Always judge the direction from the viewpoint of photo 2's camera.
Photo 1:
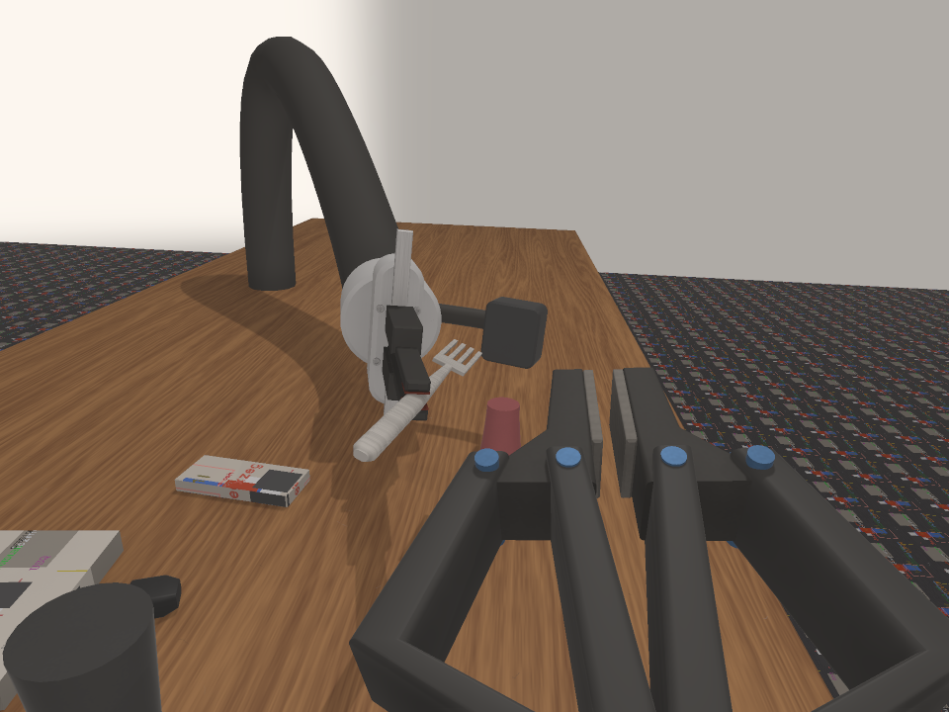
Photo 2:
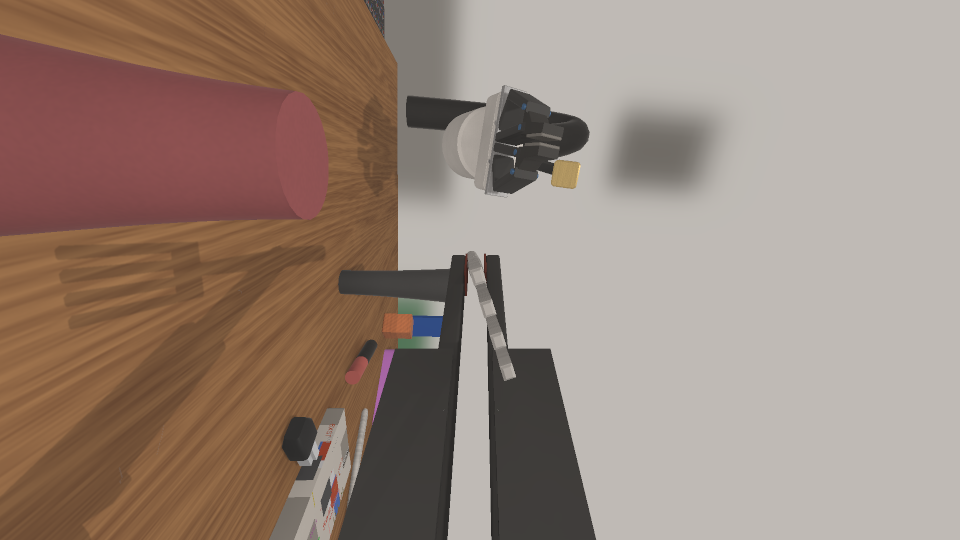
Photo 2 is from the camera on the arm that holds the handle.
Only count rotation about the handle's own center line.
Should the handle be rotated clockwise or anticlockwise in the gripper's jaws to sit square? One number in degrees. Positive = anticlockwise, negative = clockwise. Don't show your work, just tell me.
-17.3

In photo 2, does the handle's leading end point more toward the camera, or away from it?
Away

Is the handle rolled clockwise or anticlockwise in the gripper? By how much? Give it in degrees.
17.3° anticlockwise
